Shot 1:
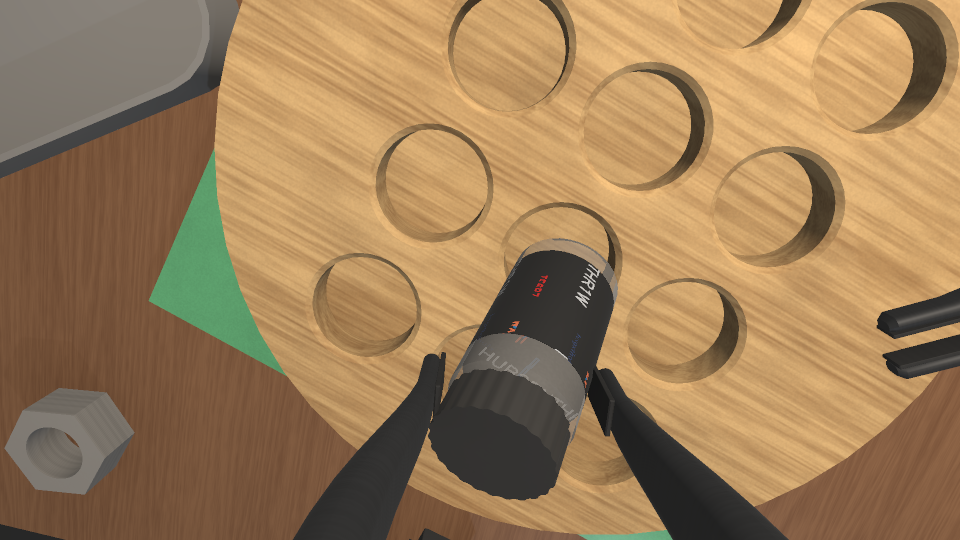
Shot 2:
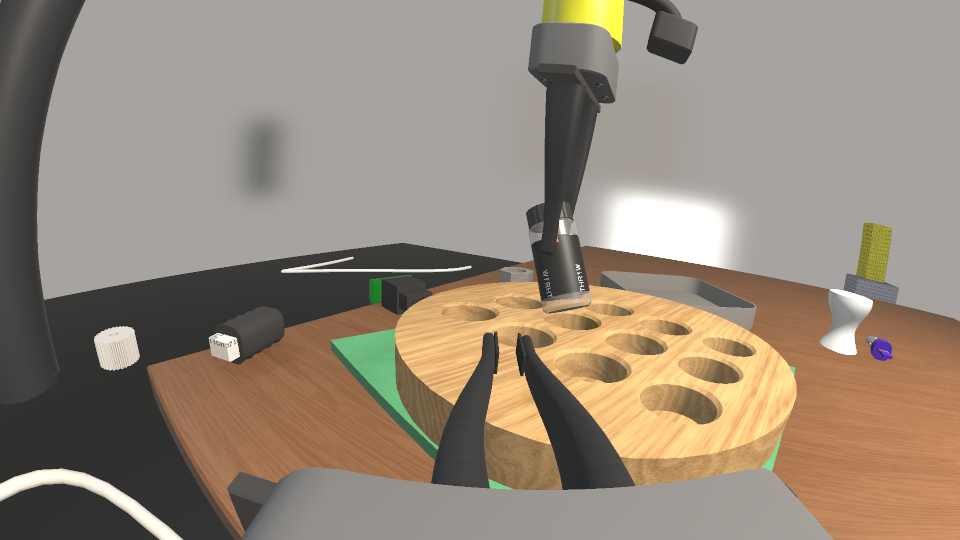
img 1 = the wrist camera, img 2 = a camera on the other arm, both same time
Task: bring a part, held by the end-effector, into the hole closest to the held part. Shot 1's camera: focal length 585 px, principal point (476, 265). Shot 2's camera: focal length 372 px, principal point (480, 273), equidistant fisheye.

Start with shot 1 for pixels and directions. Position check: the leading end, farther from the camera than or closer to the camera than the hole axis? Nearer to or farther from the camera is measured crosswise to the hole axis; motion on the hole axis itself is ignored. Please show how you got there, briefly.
Shot 1: leading end at (566, 279), hole at (559, 263)
Shot 2: leading end at (567, 309), hole at (571, 319)
Let g be the gap along the axis, d the offset away from shot 1's camera, and s the offset to the right in shot 1
s ≈ 0.8 mm
In shot 1 it looks 5.5 mm out along the axis: 0.27 g + 0.96 d - 0.01 s = 5.5
In shot 2 it looks 6.2 mm out along the axis: 0.95 g - 0.06 d - 0.3 s = 6.2
Solving: g = 7.0 mm, d = 3.8 mm
Answer: Farther

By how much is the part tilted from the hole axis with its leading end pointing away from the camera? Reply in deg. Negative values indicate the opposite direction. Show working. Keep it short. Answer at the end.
Leading end at (566, 279)
50 mm back along its center line: (519, 389)
If it were straight, that would be at (581, 339)
The difference has a component of 43.9 px farther from the camera
At about 3.67 px/mm, that's 43.9 / 3.67 = 12.0 mm
Its tail end leans asin(12.0 / 50) = 14° that way, so its leading end points closer to the camera
Answer: -14

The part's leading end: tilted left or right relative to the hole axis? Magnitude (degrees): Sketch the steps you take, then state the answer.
Leading end at (566, 279)
50 mm back along its center line: (519, 389)
If it were straight, that would be at (581, 339)
The difference has a component of 75.1 px left
At about 3.98 px/mm, that's 75.1 / 3.98 = 18.9 mm
Its tail end leans asin(18.9 / 50) = 22° that way, so its leading end points right
Answer: 22° right
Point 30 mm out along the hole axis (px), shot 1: (566, 291)
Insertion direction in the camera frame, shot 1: [0.07, -0.27, 0.96]
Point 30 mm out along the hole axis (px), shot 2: (577, 276)
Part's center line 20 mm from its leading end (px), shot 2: (562, 280)
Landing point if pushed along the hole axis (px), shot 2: (566, 319)
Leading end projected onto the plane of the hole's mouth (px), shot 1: (564, 273)

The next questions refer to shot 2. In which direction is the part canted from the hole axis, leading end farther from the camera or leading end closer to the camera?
Closer

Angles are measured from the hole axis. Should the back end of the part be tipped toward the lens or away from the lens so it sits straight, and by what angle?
Toward the lens, 20°
